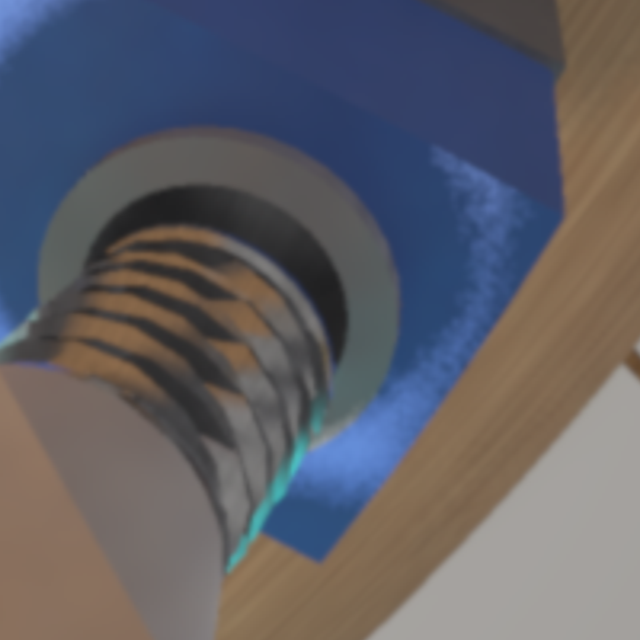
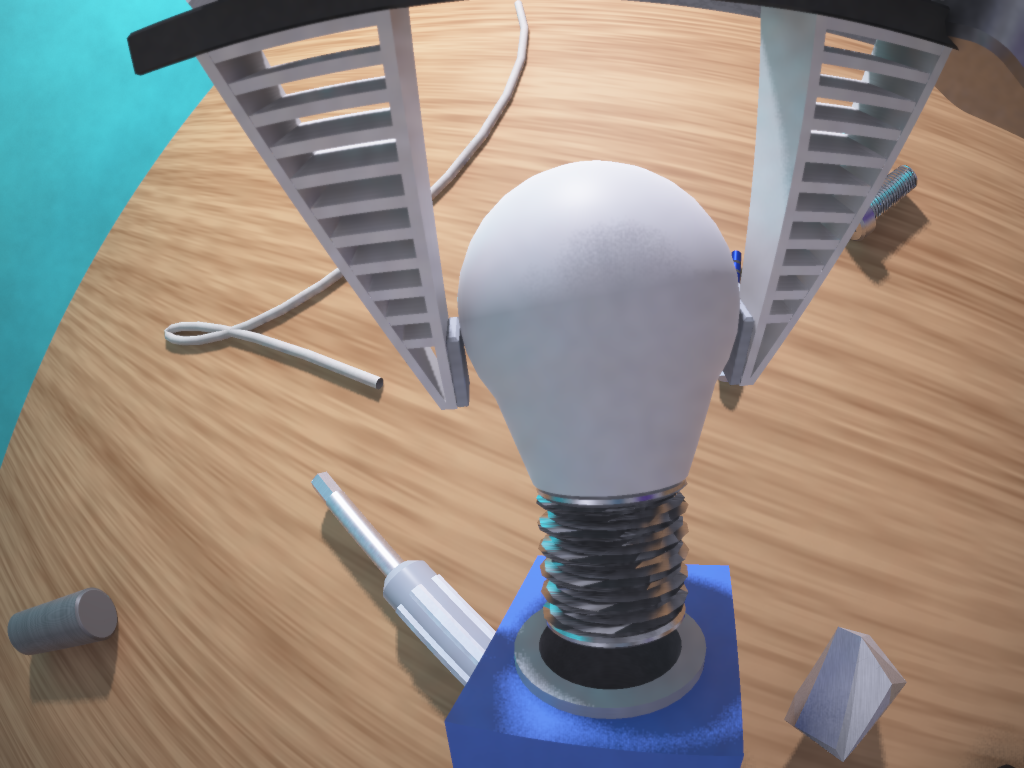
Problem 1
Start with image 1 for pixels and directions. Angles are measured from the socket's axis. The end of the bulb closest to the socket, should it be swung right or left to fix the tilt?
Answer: It should be swung left.
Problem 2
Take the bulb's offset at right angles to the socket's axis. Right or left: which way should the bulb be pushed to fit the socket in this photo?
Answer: It should be pushed to the left.
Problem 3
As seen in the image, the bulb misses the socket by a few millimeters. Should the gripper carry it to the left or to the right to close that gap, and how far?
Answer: To the left, 1.0 mm
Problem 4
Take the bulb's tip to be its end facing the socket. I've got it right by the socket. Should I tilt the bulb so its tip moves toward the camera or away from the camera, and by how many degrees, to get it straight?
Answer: Tip away from the camera, 4°
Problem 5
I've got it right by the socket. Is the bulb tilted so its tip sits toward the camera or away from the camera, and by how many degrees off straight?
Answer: Tip toward the camera, 4°
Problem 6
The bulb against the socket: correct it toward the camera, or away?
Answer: away
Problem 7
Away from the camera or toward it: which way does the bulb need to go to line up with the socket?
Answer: away
